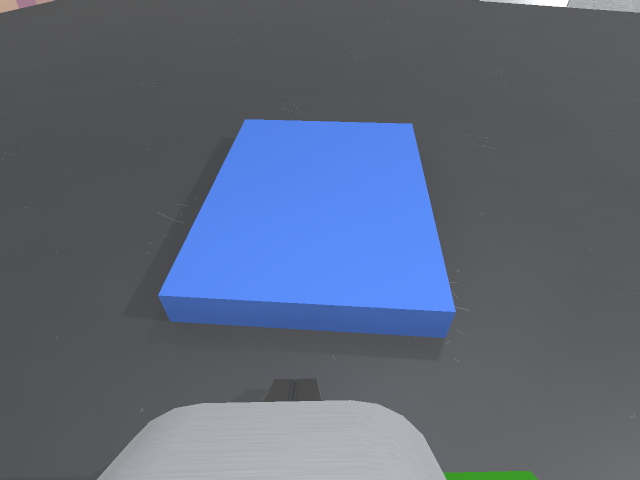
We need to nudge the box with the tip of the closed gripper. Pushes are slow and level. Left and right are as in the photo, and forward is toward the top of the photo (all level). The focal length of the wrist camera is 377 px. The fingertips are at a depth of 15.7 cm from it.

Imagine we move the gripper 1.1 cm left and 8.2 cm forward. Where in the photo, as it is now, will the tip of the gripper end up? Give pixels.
[282, 254]

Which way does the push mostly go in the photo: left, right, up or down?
up

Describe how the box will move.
It slides, and turns clockwise by about 5° (seen from above).

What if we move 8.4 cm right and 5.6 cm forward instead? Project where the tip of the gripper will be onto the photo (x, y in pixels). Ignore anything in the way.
[460, 288]

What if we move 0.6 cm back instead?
[294, 407]
